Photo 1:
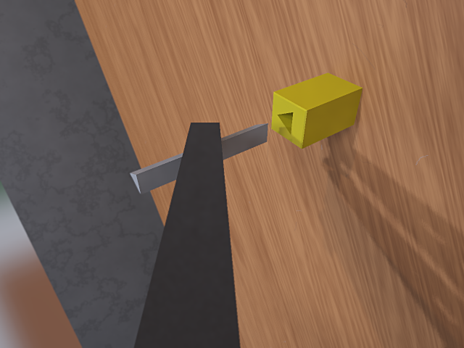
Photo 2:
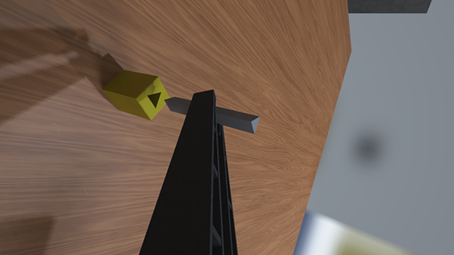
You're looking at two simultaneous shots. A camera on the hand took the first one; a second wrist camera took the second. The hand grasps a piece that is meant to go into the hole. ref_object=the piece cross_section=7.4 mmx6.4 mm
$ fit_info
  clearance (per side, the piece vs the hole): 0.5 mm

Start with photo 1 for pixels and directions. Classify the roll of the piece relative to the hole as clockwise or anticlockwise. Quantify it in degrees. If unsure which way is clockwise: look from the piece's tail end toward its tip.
0.0 deg
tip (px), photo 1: [263, 130]
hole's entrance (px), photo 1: [286, 120]
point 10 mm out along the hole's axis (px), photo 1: [265, 129]
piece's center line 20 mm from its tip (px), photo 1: [214, 149]
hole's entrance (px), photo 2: [154, 98]
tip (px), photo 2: [169, 102]
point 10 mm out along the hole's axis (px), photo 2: [168, 102]
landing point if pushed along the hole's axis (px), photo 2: [155, 98]
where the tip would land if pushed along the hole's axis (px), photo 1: [286, 120]
